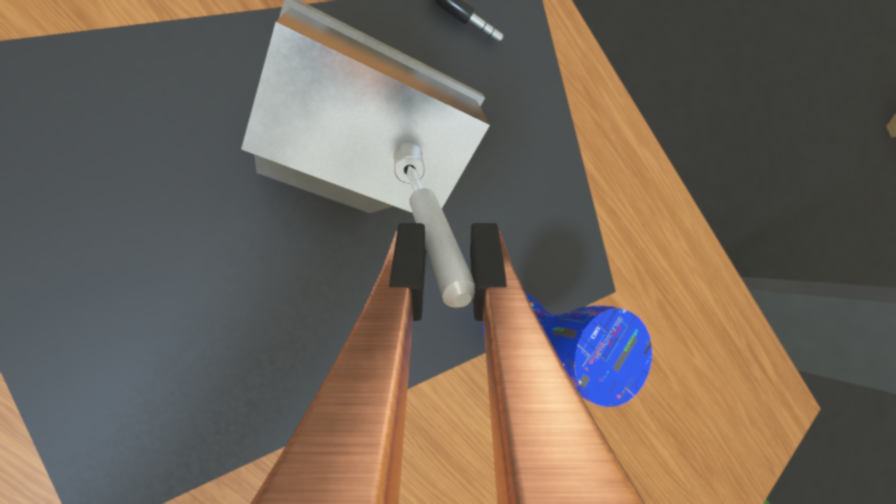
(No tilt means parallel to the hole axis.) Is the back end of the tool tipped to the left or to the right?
right
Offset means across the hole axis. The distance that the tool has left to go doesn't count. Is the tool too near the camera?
Yes
